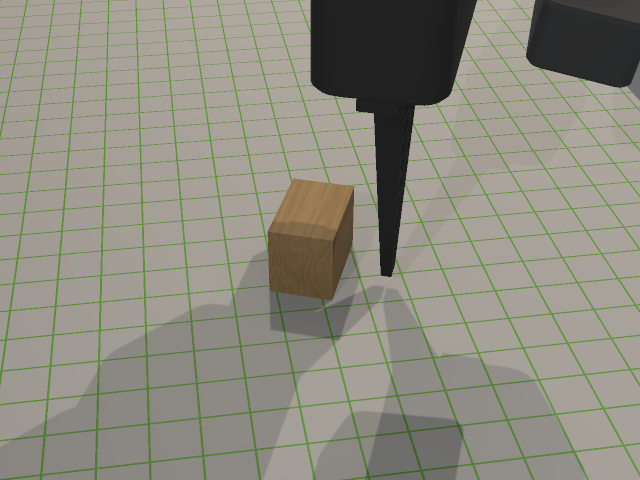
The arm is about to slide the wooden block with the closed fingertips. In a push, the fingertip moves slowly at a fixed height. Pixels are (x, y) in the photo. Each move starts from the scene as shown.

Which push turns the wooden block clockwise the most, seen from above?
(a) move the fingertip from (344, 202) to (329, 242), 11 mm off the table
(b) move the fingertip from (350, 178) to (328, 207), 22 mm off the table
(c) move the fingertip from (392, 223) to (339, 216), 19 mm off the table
(a)
